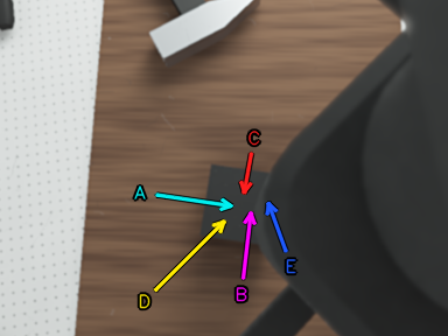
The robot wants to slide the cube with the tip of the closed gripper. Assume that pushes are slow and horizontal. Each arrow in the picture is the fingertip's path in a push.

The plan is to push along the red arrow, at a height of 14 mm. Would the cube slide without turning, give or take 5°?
Yes.

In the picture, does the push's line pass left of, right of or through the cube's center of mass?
Through it

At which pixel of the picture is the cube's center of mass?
(240, 206)

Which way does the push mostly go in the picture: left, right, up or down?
down

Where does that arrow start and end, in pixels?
From (251, 153) to (244, 192)
